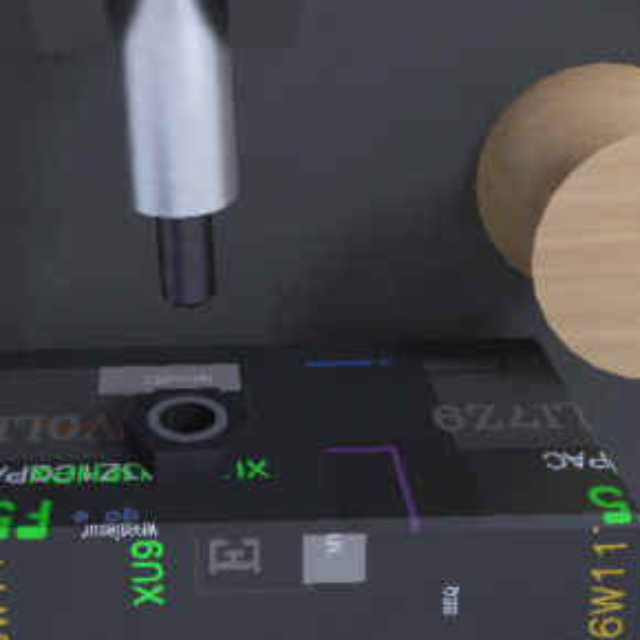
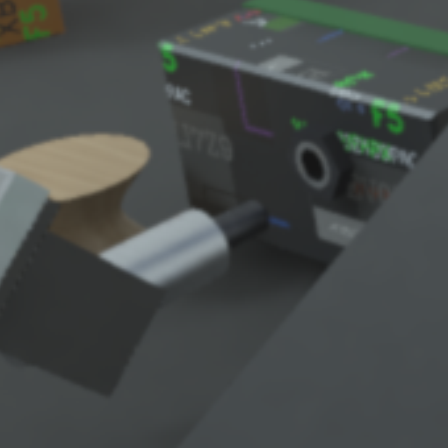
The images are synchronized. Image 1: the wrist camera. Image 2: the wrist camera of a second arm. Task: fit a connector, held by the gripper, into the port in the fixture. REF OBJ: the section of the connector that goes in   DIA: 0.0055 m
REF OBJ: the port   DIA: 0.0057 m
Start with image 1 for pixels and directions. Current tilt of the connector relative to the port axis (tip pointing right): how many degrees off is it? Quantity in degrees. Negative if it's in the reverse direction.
+3
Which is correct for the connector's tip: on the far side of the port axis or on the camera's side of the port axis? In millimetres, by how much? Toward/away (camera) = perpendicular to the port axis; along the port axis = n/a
Far side, 4.1 mm
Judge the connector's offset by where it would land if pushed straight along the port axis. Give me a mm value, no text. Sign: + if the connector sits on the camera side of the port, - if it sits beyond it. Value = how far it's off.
-4.1
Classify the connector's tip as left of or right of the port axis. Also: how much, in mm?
Right, 0.4 mm
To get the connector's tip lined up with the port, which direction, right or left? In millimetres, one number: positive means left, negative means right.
+0.4
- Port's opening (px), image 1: [187, 418]
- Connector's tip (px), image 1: [189, 298]
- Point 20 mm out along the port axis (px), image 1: [183, 226]
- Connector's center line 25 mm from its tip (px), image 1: [172, 55]
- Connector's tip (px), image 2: [260, 214]
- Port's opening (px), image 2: [312, 164]
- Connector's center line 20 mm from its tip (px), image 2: [154, 269]
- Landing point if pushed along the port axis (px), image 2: [314, 187]
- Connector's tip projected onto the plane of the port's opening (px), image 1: [191, 395]
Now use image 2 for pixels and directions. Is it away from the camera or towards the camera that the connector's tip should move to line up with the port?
Towards
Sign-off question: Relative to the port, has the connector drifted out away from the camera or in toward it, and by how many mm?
Out away from the camera, 2.3 mm
